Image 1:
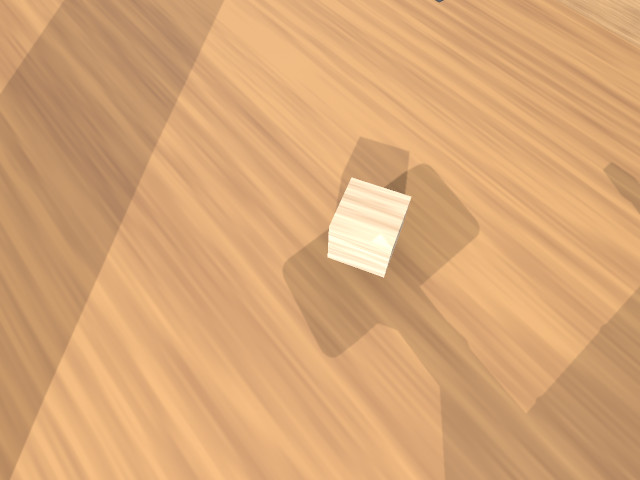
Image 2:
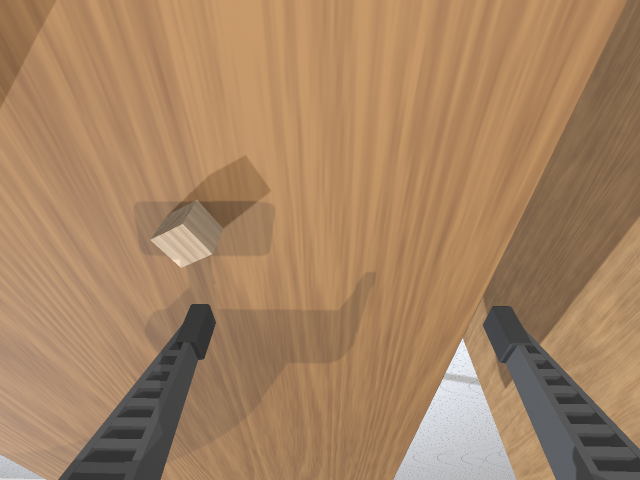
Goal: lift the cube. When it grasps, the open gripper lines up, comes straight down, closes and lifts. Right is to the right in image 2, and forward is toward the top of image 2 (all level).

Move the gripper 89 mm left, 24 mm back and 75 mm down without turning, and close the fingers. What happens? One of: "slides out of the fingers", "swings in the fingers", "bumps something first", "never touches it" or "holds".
holds

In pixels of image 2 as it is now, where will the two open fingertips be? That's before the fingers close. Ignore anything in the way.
(108, 235) and (271, 235)

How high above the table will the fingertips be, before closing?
9 mm
